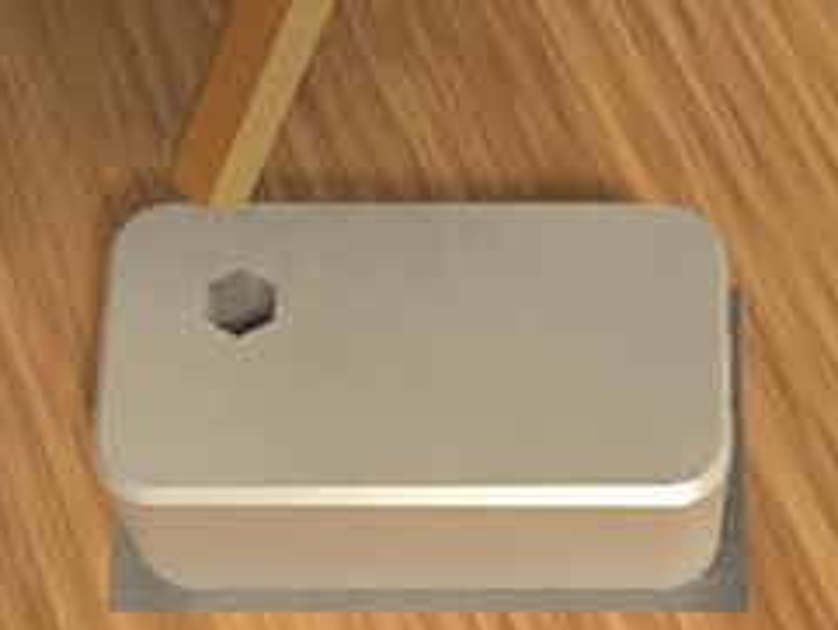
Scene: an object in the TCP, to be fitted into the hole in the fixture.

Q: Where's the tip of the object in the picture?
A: (207,180)
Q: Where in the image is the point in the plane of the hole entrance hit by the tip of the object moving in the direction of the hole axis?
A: (241,288)
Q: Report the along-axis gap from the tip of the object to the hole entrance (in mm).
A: 11 mm
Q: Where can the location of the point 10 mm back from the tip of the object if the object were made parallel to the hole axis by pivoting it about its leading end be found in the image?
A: (170,66)
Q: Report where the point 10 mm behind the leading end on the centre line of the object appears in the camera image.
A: (248,78)
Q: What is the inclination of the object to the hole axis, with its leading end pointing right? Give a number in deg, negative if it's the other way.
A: -29.4
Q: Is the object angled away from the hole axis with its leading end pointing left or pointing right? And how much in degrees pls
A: Left, 29.4°
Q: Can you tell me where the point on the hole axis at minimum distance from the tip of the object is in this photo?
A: (205,196)
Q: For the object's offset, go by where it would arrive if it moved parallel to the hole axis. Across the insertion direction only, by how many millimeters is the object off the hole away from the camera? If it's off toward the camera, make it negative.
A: +1 mm
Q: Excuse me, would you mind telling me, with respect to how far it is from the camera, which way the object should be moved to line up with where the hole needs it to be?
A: Nearer the camera
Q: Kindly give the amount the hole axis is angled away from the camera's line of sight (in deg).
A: 40.9°
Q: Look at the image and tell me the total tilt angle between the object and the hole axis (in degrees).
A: 30.4°
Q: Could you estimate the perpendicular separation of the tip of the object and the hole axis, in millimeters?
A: 1 mm
